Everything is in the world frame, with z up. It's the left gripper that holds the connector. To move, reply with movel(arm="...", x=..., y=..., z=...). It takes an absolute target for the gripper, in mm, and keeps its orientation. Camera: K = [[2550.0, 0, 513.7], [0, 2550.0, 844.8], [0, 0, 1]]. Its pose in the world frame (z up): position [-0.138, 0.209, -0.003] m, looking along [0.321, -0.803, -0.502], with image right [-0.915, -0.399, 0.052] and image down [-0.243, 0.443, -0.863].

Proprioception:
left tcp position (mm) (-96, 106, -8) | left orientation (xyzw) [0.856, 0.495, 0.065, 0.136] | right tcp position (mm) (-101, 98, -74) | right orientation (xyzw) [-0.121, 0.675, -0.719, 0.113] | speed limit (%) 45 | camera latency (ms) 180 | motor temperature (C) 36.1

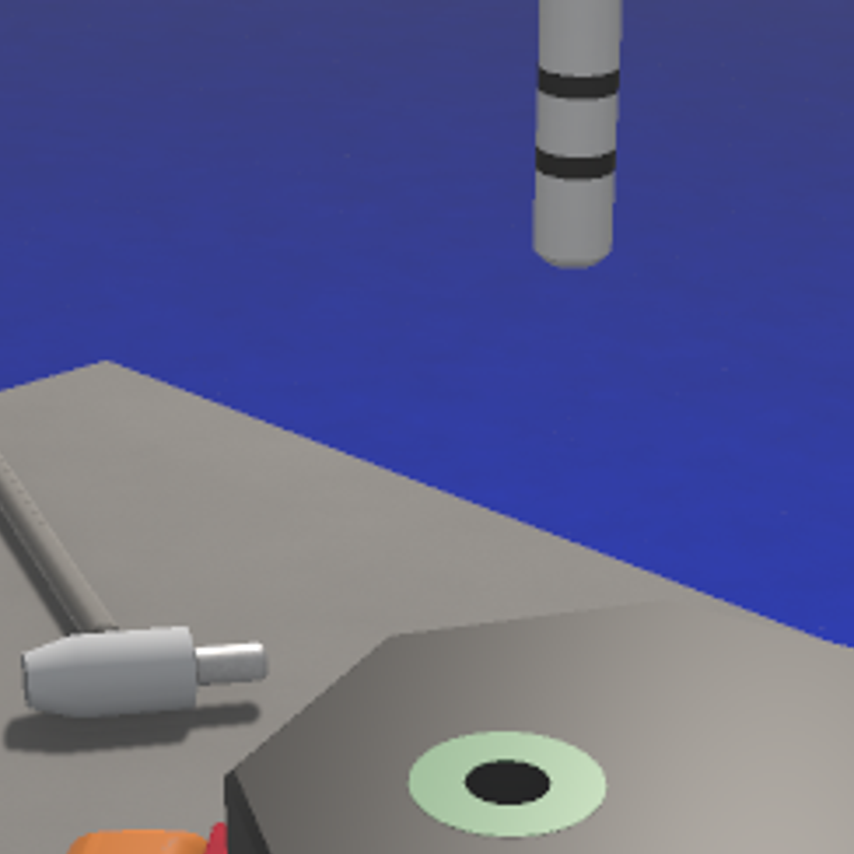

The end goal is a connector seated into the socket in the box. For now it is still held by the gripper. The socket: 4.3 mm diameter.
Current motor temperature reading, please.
36.1 C

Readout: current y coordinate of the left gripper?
106 mm

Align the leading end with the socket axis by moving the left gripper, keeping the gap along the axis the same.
movel(arm="left", x=-95, y=110, z=-8)
